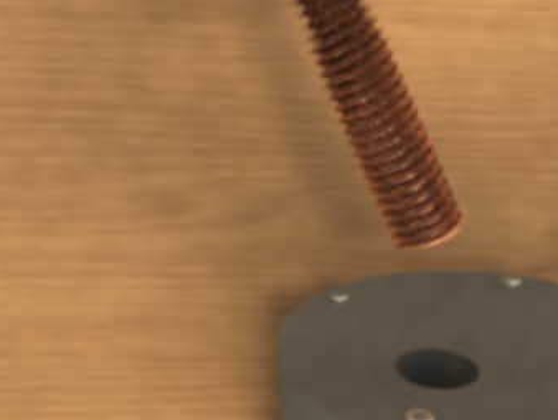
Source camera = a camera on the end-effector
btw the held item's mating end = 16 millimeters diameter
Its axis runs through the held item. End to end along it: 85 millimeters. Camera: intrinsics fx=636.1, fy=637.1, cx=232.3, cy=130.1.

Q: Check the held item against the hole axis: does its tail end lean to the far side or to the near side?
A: Near side

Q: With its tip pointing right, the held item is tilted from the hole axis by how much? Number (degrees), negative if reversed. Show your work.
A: Tip at [428, 232]
30 mm back along its center line: [373, 103]
If it were straight, that would be at [424, 90]
The difference has a component of 51.1 px left
At about 5.04 px/mm, that's 51.1 / 5.04 = 10.1 mm
Its tail end leans asin(10.1 / 30) = 20° that way, so its tip points right
So: 20

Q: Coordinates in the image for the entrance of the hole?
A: [436, 367]

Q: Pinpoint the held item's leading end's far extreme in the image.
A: [426, 220]

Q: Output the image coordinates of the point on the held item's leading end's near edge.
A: [430, 247]

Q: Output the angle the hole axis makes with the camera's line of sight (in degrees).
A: 63°

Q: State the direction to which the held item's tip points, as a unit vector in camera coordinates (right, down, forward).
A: [0.42, 0.90, 0.13]

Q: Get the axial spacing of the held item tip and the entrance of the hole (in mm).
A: 29.9 mm

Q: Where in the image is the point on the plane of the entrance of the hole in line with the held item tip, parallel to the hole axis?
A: [432, 367]

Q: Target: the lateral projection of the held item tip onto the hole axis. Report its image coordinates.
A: [432, 233]
